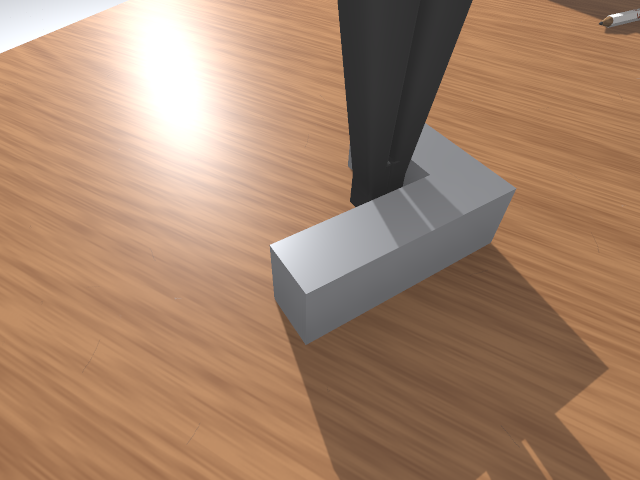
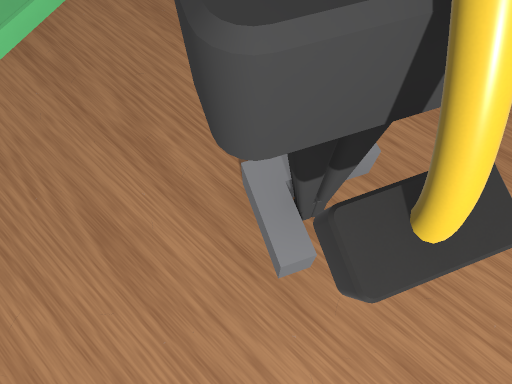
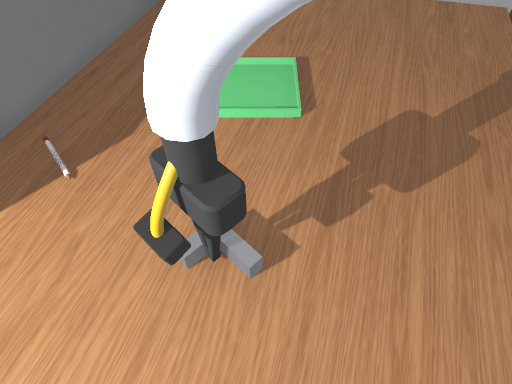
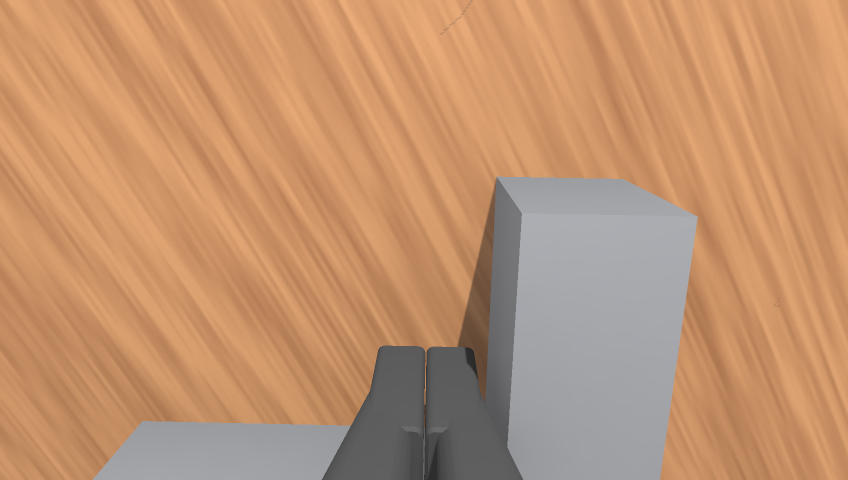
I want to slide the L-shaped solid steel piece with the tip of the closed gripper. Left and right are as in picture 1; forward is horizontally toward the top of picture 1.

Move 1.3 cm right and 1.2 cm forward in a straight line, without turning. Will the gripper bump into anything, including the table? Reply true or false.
true
